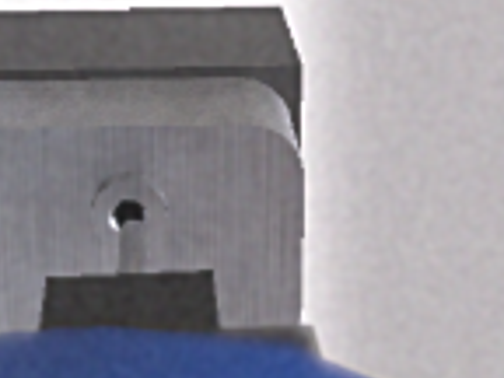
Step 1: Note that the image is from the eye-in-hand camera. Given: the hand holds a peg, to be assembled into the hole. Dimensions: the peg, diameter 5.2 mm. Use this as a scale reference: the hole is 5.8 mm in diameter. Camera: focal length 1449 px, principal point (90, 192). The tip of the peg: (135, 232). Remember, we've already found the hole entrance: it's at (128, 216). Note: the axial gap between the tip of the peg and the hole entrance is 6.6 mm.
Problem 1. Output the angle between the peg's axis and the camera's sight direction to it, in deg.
23
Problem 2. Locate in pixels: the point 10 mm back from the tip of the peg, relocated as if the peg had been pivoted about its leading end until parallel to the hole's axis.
(134, 256)
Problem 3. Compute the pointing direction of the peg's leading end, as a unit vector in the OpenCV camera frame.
[0.05, -0.37, 0.93]
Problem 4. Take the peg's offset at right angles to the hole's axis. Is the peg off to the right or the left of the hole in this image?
The right
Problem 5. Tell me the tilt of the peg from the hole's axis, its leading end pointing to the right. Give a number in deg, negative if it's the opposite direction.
1
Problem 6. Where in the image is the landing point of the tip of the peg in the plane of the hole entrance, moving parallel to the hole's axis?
(135, 218)
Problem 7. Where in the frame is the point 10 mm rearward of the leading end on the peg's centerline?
(133, 257)
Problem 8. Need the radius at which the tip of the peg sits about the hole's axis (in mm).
1.2
